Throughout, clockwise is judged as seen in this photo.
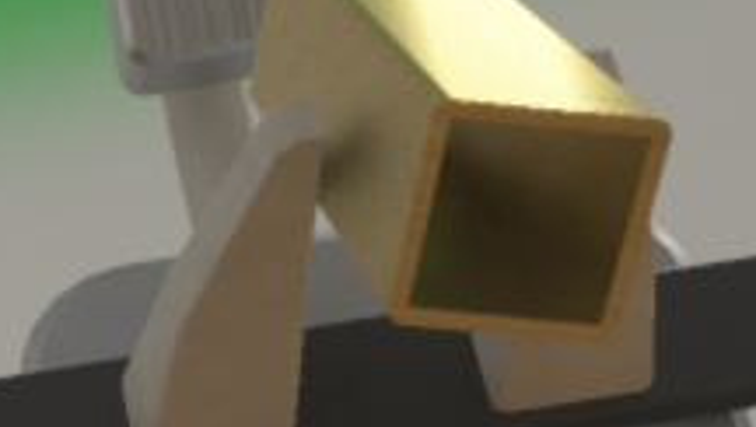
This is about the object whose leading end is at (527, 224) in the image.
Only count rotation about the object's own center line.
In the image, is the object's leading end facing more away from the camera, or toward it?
Toward

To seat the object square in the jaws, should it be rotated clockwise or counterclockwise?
Counterclockwise

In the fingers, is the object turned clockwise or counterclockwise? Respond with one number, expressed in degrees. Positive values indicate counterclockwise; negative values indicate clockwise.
-16
